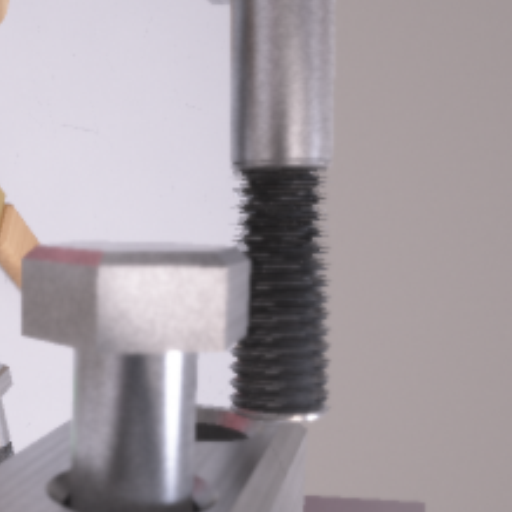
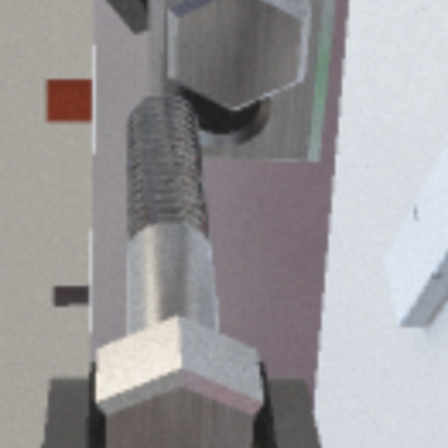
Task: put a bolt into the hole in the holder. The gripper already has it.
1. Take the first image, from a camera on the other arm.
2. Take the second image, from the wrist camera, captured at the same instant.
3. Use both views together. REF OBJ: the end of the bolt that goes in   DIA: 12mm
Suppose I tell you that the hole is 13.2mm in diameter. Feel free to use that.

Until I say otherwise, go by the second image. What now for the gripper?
Tilt the bolt's tail end 2° left, pivoting on its tip. Shift the bolt 9.8 mm right. Then push it straight in.
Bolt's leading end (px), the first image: [278, 411]
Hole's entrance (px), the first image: [196, 423]
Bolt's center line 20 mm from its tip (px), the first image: [279, 245]
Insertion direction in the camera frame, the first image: [-0.01, 0.99, 0.13]
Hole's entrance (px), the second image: [221, 107]
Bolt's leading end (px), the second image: [162, 120]
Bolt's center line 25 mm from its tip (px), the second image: [167, 231]
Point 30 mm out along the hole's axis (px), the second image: [231, 241]
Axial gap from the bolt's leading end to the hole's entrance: 2.4 mm
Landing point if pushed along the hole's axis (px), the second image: [162, 111]
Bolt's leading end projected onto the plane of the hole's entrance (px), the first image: [277, 430]
